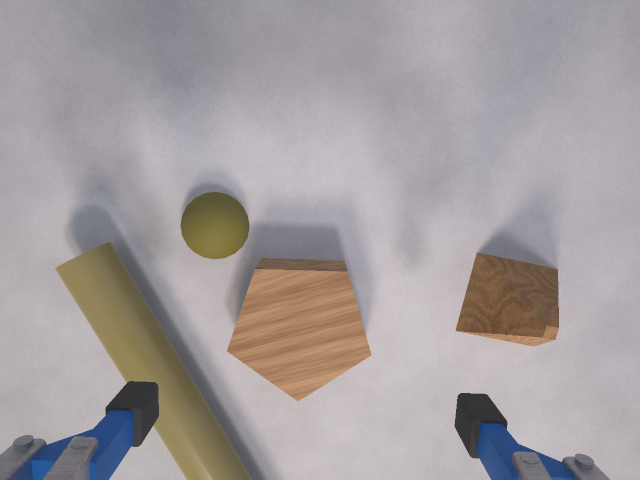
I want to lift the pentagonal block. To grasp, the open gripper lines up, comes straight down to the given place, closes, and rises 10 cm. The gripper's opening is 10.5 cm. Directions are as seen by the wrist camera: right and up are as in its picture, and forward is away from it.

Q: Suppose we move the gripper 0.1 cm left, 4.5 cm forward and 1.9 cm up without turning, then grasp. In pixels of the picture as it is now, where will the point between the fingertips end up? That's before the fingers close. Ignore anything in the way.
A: [308, 325]

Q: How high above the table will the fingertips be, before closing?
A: 1.3 cm

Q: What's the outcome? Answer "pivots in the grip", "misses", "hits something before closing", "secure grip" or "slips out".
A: secure grip
